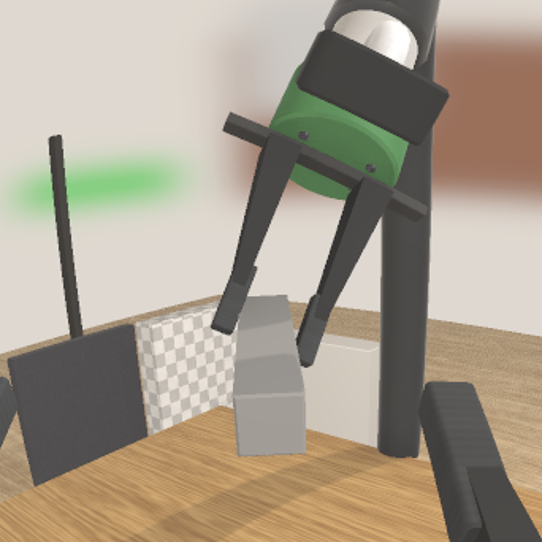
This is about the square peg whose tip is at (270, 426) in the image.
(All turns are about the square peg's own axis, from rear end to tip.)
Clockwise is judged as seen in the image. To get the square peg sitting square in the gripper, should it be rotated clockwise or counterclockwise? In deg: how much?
Clockwise, 27°
